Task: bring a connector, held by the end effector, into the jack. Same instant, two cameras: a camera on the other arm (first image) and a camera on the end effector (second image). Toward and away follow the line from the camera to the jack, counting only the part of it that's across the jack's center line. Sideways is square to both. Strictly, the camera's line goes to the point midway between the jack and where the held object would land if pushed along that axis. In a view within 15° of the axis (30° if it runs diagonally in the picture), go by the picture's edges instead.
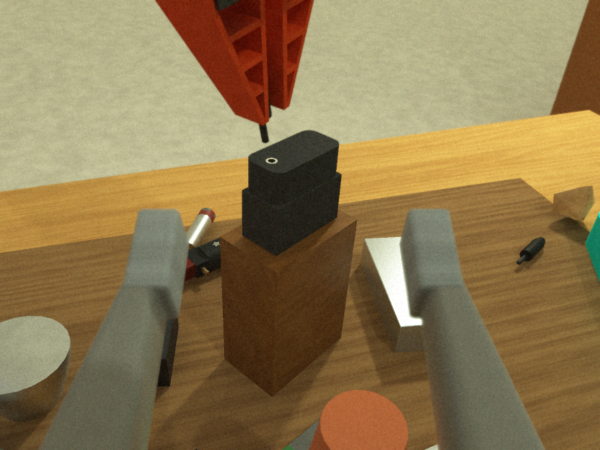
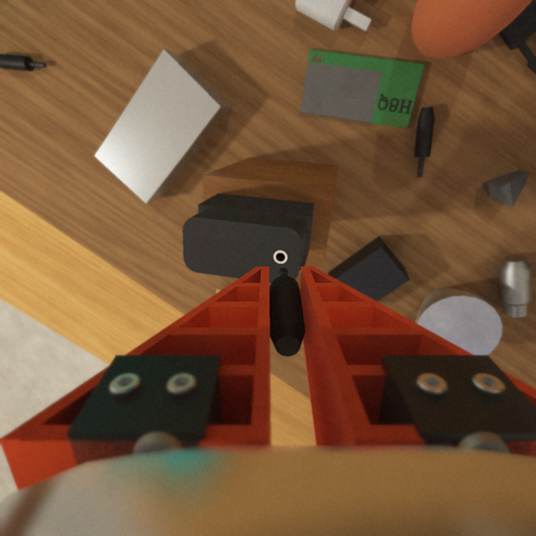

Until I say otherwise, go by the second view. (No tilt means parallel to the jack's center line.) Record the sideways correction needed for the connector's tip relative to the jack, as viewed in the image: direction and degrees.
Right, 11°
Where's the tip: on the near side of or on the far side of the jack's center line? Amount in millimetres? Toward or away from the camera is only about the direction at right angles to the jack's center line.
Far side, 0.4 mm
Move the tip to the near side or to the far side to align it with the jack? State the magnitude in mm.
Near side, 0.4 mm
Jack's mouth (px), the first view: (271, 160)
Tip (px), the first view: (265, 141)
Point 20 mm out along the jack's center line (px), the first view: (272, 122)
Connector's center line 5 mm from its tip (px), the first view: (264, 132)
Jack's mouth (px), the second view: (280, 257)
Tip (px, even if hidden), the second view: (283, 271)
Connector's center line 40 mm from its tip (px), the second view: (287, 335)
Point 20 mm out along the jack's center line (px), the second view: (271, 276)
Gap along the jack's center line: 10.7 mm
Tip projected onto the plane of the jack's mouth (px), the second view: (287, 261)
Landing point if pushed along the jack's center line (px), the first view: (265, 161)
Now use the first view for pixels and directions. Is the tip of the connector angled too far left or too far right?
Too far right
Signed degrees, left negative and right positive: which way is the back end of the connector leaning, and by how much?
-10°
